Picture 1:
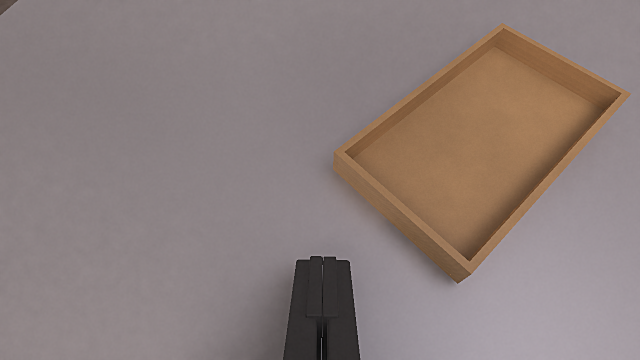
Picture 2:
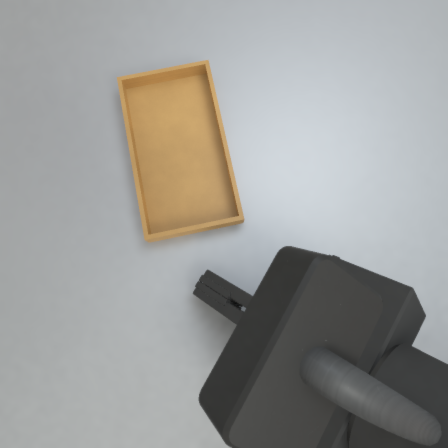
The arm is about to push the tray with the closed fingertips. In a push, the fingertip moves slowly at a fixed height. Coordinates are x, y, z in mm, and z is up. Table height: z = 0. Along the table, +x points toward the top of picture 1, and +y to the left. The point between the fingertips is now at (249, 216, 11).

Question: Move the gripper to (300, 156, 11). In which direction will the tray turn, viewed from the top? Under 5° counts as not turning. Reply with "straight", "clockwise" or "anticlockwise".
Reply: straight

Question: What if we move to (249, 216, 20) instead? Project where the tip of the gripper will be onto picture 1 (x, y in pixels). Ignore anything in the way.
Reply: (322, 271)
